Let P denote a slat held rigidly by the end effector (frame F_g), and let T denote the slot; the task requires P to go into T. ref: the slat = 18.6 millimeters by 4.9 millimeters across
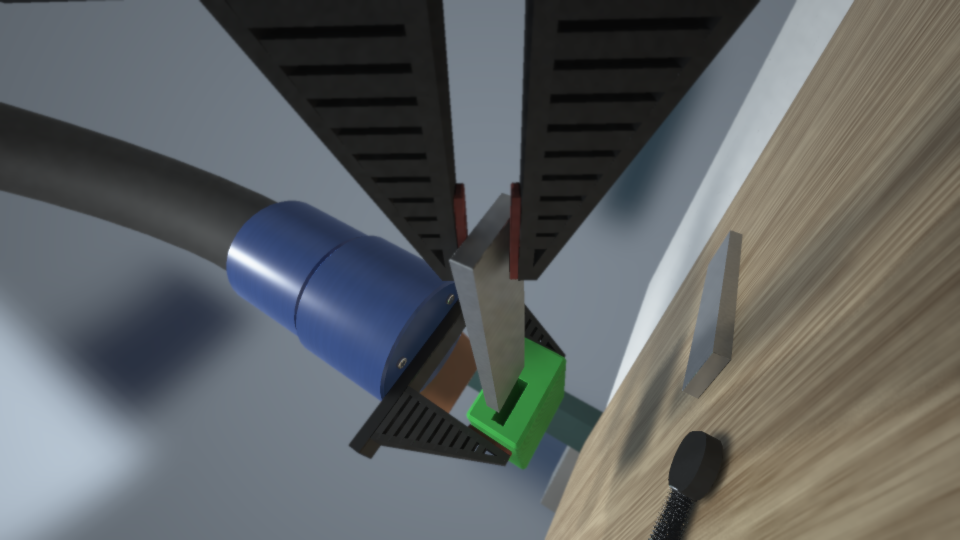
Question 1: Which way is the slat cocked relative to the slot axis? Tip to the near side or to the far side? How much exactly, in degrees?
Far side, 1 degree
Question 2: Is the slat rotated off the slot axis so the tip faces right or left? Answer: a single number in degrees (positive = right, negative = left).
-3
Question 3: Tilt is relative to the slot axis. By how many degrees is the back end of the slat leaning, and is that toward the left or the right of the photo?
3°, toward the right.
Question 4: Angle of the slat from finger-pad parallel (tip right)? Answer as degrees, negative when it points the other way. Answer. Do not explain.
3
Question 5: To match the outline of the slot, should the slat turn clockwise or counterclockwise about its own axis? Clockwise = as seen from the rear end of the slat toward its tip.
Clockwise
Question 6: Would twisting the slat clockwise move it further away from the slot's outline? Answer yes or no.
No
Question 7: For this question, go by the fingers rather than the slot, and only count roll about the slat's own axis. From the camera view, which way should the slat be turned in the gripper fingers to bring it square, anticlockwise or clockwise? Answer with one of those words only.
anticlockwise
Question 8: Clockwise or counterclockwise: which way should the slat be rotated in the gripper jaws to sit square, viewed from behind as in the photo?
Counterclockwise
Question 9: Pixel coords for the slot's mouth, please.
(510, 400)
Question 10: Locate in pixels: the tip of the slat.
(506, 385)
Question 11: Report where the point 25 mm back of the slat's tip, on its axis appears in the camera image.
(502, 356)
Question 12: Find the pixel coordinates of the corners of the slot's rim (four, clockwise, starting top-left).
(517, 376), (528, 383), (503, 426), (491, 419)
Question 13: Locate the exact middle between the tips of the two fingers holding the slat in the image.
(489, 272)
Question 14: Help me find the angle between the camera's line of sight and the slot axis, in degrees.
18 degrees
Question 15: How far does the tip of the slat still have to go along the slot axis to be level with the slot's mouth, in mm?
16.4 mm
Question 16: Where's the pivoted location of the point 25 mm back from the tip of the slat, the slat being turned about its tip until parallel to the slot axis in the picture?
(498, 356)
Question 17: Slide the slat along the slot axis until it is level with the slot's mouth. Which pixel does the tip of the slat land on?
(510, 400)
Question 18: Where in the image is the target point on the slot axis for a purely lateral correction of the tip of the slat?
(506, 385)
